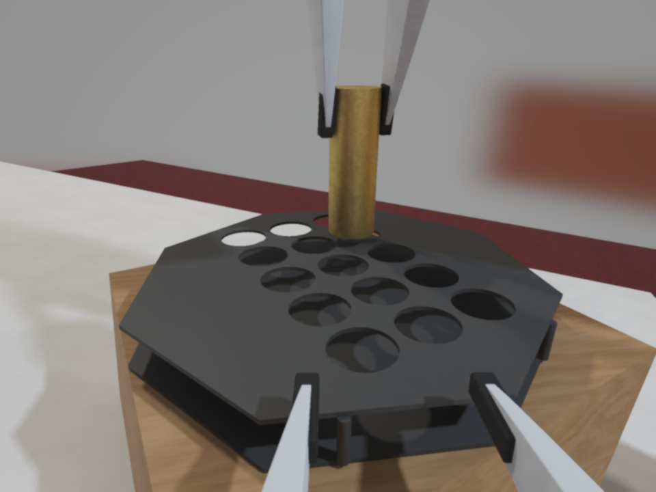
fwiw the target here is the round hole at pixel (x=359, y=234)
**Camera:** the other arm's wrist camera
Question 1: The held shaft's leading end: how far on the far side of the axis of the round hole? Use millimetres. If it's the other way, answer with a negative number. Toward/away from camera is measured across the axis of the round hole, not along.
-11.8
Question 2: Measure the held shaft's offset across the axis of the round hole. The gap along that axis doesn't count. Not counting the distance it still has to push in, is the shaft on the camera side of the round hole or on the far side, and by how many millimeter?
On the camera side, 11.8 mm.
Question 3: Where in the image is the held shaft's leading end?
(351, 230)
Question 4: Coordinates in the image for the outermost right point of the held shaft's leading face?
(373, 230)
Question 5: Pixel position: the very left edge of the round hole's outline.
(337, 234)
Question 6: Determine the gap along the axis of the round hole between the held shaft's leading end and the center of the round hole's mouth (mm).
8.0 mm
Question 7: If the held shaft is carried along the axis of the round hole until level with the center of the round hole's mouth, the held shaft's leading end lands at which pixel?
(350, 240)
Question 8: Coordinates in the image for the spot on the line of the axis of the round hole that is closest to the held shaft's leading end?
(359, 224)
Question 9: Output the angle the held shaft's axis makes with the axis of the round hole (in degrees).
2.2°
